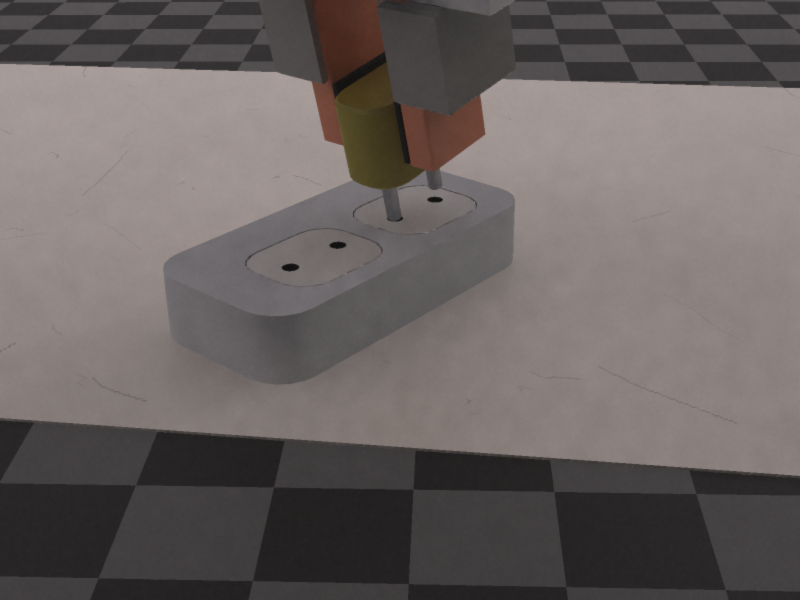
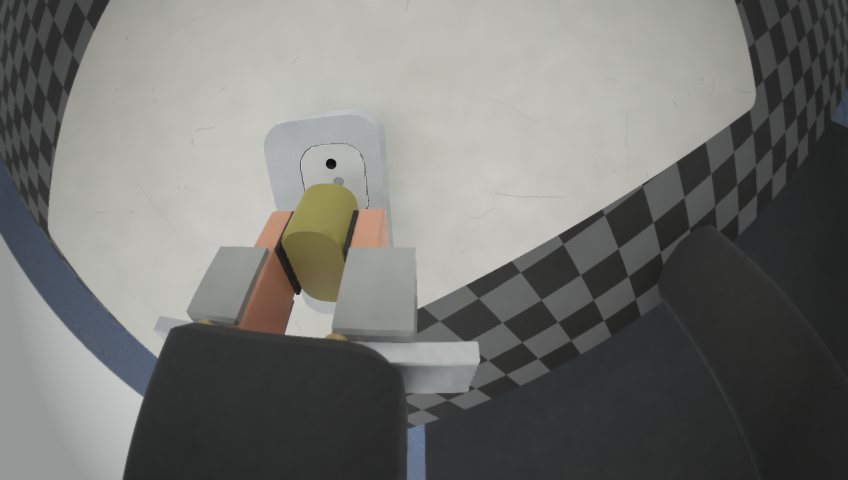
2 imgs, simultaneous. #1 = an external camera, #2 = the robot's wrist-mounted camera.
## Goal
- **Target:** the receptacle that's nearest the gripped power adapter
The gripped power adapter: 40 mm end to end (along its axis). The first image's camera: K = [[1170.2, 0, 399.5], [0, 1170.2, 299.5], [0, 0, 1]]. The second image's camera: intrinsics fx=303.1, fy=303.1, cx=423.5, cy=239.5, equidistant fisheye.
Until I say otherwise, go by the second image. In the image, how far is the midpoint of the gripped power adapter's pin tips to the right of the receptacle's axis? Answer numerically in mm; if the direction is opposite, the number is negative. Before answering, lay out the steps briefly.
Tip at x=342, y=199, receptacle at x=334, y=184
Gap along the axis ≈ 5.1 mm
Pushed straight in, it lands at x=345, y=194
Its miss has a component of 9.9 px to the right
Scale that way ≈ 2.17 px/mm
Offset = 9.9 / 2.17 = 4.6 mm
Answer: 4.6
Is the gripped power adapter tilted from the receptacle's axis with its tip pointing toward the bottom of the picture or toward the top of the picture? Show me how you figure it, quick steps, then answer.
Tip at x=342, y=199
30 mm back along its center line: x=326, y=249
If it were straight, that would be at x=323, y=234
The difference has a component of 15.5 px toward the bottom of the picture
At about 2.48 px/mm, that's 15.5 / 2.48 = 6.2 mm
Its back end leans asin(6.2 / 30) = 12° that way, so its tip points toward the top of the picture
Answer: up
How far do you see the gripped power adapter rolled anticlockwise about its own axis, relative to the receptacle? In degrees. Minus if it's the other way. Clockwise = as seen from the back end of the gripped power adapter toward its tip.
-1
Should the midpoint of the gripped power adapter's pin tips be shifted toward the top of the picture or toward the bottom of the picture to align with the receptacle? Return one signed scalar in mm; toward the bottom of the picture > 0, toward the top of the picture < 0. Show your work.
Tip at x=342, y=199, receptacle at x=334, y=184
Gap along the axis ≈ 5.1 mm
Pushed straight in, it lands at x=345, y=194
Its miss has a component of 10.8 px toward the bottom of the picture
Scale that way ≈ 2.11 px/mm
Offset = 10.8 / 2.11 = 5.1 mm
Answer: -5.1
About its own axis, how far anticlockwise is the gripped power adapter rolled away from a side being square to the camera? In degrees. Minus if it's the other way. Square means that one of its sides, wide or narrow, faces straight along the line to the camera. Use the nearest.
25
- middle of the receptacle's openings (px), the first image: x=415, y=208
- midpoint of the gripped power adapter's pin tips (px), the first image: x=415, y=202
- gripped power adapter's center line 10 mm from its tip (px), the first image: x=410, y=173
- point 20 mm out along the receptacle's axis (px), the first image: x=415, y=146
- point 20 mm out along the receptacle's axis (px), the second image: x=321, y=203
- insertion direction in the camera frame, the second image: [-0.01, -0.52, 0.85]
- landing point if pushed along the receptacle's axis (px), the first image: x=415, y=217
